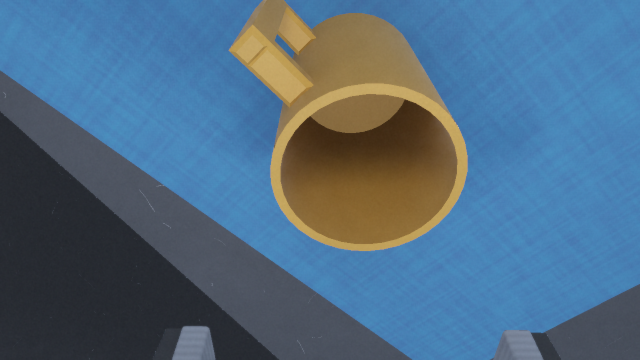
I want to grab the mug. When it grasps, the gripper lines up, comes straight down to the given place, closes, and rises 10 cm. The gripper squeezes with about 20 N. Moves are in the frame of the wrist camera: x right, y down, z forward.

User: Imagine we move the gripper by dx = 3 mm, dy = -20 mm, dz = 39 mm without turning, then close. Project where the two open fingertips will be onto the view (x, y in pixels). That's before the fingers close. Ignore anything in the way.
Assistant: (247, 256) and (459, 258)

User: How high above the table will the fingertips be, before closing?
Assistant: 109 mm

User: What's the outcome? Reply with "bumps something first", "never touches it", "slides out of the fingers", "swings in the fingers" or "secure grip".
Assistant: never touches it
